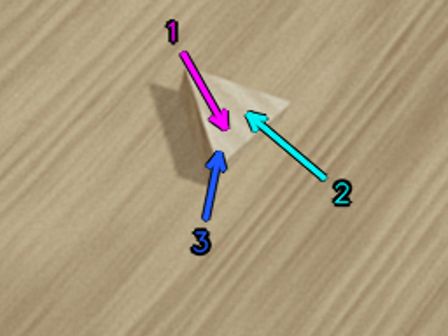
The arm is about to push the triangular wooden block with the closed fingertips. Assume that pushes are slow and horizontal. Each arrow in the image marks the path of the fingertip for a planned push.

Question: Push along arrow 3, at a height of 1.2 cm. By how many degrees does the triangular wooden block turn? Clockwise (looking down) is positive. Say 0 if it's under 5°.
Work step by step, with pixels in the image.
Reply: The push goes from (205, 218) to (219, 153).
In the image, it goes mostly up.
The center of mass is at (226, 122).
The push's line passes through the center of mass.
Pushing up, through the center of mass, slides it with almost no turn.
Answer: 0
